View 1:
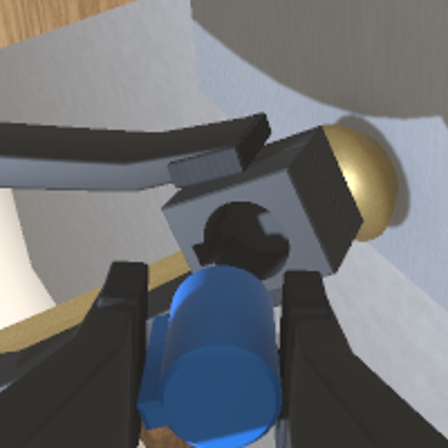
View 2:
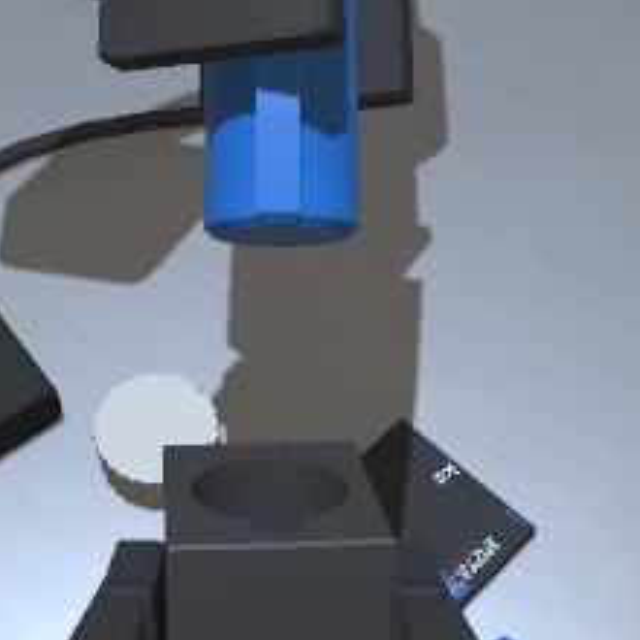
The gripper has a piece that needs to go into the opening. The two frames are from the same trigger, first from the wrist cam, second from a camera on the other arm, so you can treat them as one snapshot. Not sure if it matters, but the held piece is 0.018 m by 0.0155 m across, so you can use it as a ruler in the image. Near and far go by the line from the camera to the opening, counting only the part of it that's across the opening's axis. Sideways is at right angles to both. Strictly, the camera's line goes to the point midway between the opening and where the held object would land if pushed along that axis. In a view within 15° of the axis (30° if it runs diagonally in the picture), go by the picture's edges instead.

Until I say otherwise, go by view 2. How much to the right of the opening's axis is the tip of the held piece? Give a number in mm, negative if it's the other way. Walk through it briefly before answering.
Tip at [281, 237], opening at [269, 488]
Gap along the axis ≈ 25.0 mm
Pushed straight in, it lands at [279, 471]
Its miss has a component of 9.6 px right
Scale that way ≈ 9.82 px/mm
Offset = 9.6 / 9.82 = 1.0 mm
Final answer: 1.0

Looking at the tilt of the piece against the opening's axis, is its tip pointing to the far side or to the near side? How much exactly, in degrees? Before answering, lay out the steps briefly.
If it were straight, the piece would be seen about 78° from end-on
It's seen about 98° from end-on
Its tail end leans 98 - 78 = 20° to the far side, so its tip points to the near side
Final answer: near side, 20°

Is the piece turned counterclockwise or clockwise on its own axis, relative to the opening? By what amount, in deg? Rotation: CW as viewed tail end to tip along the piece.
clockwise, 8°

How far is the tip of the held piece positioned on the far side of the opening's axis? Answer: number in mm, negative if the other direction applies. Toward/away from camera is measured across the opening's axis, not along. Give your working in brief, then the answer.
View 2: tip at [281, 237], opening at [269, 488]
View 1: tip at [222, 310], opening at [246, 242]
Let g be the gap along the axis, d the offset away from view 2's camera, and s the offset to the right in view 2
s ≈ 1.0 mm
In view 2 it looks 24.8 mm out along the axis: 0.92 g + 0.4 d = 24.8
In view 1 it looks 10.6 mm out along the axis: 0.53 g - 0.67 d + 0.52 s = 10.6
Solving: g = 24.9 mm, d = 4.7 mm
Final answer: 4.7

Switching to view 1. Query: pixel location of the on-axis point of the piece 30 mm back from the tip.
[219, 401]

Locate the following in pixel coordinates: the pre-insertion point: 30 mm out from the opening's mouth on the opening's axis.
[181, 324]

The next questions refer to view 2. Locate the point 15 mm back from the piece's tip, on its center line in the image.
[281, 90]

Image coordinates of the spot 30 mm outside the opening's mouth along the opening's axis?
[272, 196]

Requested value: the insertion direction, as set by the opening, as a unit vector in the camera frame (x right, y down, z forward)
[-0.01, 1.00, 0.09]

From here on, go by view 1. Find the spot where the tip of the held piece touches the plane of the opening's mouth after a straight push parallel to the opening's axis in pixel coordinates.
[271, 242]

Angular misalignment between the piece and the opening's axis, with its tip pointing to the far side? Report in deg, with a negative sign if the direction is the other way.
17

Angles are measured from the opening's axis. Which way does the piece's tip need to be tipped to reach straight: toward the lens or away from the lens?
Toward the lens, by 17°.
